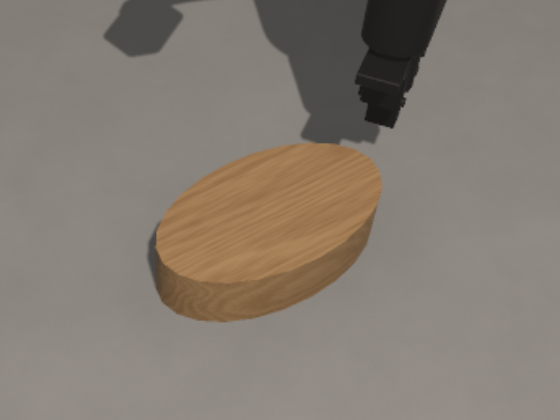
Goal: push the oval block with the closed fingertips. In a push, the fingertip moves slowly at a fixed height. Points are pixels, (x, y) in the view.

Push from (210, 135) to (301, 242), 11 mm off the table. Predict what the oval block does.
It slides, and turns clockwise by about 30° (seen from above).
